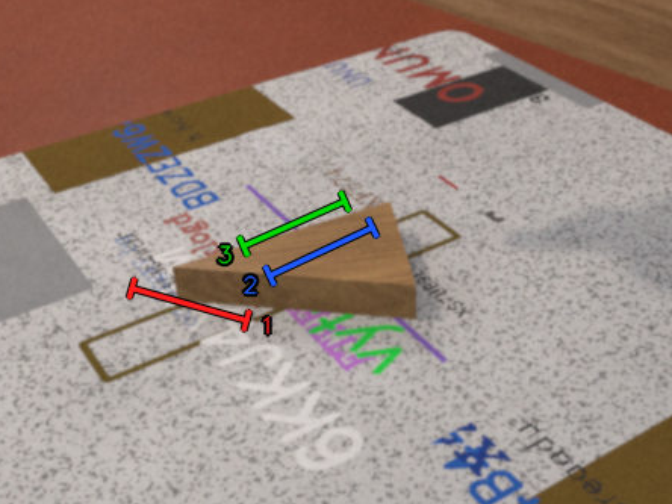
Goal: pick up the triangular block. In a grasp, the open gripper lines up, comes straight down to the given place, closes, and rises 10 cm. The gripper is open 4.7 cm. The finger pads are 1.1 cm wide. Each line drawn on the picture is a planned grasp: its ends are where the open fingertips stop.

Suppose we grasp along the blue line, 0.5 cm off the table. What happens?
A finger hits the triangular block on the way in.
